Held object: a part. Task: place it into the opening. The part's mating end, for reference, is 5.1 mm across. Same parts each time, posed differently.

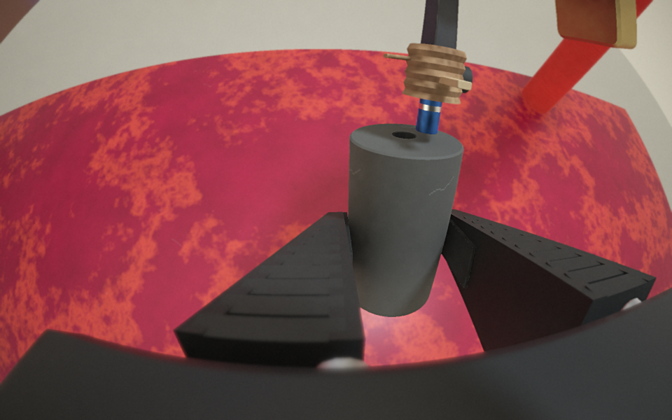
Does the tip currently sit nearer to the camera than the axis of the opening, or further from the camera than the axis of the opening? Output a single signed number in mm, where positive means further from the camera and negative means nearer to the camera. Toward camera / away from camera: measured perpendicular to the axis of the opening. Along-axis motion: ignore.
-3.5
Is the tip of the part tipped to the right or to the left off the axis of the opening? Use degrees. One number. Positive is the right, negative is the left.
-3.1
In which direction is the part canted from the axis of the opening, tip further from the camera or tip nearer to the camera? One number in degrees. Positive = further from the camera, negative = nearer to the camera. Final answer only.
-2.5
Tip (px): (426, 131)

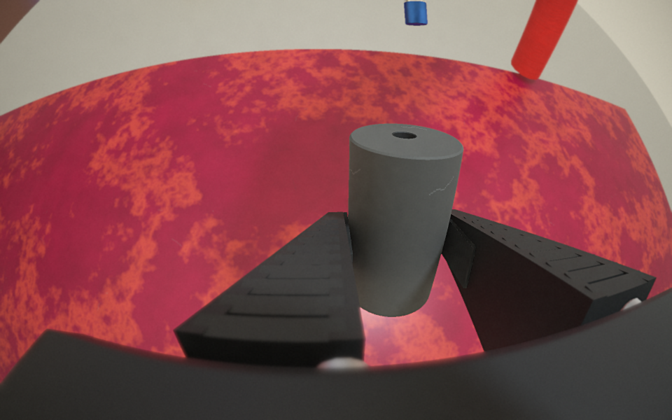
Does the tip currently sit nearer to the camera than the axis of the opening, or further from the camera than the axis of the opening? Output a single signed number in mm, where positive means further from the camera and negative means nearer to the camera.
0.7
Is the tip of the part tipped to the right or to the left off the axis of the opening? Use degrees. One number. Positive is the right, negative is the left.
4.6
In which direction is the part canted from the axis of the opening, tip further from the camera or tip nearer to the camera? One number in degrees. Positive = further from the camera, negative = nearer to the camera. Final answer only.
-2.2
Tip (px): (416, 24)

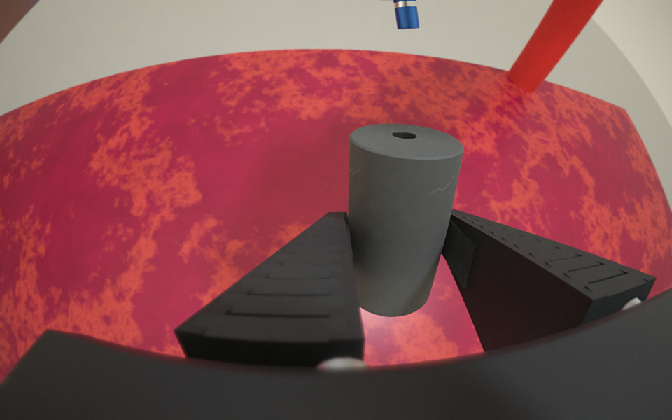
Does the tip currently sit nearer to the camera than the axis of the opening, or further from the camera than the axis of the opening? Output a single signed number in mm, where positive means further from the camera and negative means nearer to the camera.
1.4
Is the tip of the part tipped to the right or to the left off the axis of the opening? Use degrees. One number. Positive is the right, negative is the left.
8.5
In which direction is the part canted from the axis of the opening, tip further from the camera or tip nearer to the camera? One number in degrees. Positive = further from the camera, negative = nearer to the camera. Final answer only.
3.4
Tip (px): (408, 28)

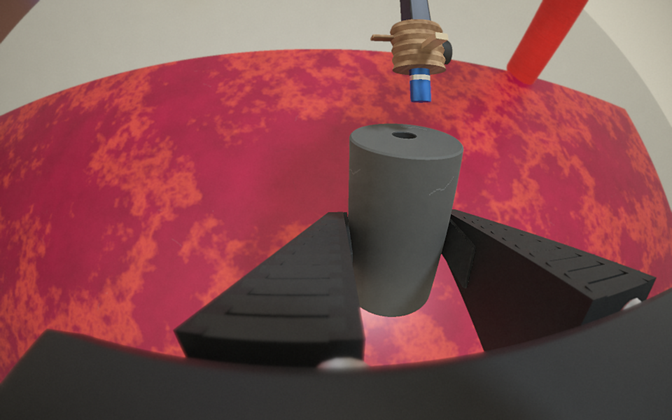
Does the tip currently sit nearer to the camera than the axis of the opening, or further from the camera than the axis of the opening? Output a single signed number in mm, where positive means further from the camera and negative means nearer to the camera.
2.7
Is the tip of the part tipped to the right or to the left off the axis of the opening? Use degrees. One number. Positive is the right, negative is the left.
6.3
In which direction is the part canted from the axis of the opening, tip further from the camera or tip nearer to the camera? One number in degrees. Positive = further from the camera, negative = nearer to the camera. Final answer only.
-15.1
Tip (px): (420, 101)

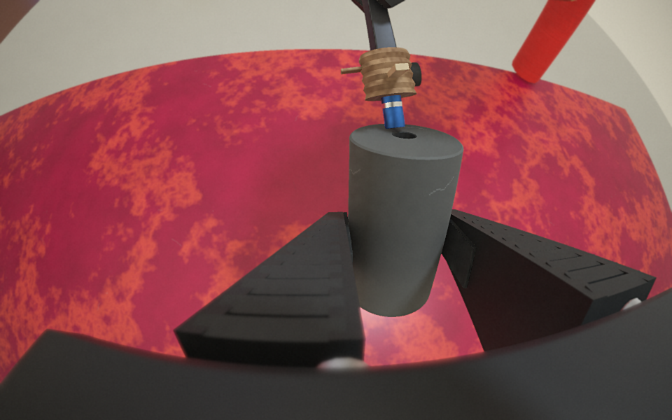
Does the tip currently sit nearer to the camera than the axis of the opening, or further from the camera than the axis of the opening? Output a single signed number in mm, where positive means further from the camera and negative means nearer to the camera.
2.7
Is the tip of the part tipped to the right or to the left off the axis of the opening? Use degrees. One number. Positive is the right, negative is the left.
11.8
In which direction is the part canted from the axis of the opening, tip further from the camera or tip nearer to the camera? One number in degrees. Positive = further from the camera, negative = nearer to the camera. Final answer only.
-14.6
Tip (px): (395, 127)

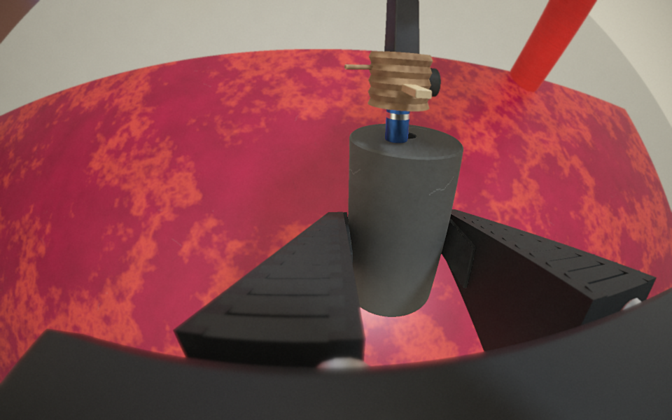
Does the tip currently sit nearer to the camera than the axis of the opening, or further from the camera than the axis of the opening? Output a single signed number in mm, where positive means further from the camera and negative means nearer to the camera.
-6.7
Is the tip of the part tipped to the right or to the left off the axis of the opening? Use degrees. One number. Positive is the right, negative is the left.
0.0
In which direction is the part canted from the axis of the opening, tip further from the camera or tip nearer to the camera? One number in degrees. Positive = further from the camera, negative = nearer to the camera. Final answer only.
0.0
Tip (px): (396, 139)

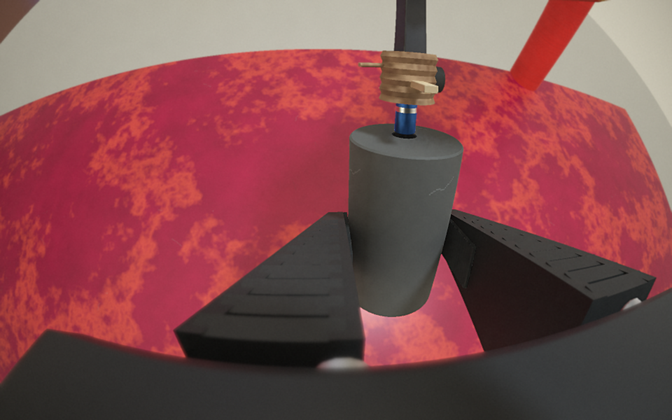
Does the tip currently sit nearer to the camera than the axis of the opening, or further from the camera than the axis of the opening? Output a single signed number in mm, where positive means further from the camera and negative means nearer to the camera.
0.0
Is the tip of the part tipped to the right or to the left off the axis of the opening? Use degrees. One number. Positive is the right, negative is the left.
0.0
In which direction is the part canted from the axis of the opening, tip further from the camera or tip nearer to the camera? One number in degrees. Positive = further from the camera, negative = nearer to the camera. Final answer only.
0.0
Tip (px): (404, 131)

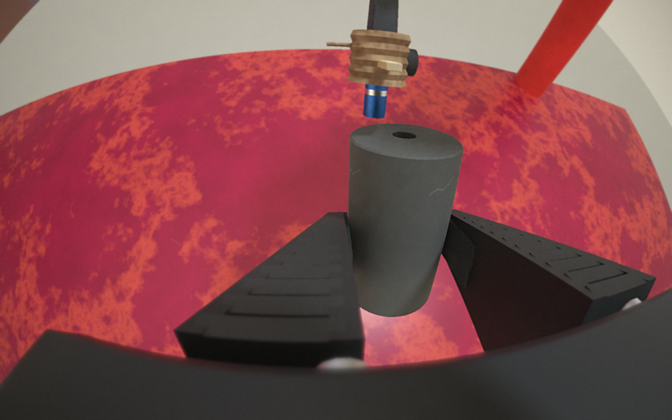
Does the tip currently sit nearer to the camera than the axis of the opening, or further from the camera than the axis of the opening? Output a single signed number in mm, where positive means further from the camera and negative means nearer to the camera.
-3.1
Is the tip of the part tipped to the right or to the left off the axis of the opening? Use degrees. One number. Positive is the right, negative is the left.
-3.3
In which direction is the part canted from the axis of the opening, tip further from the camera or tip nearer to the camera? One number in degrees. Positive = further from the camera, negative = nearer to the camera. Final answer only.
0.1
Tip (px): (373, 115)
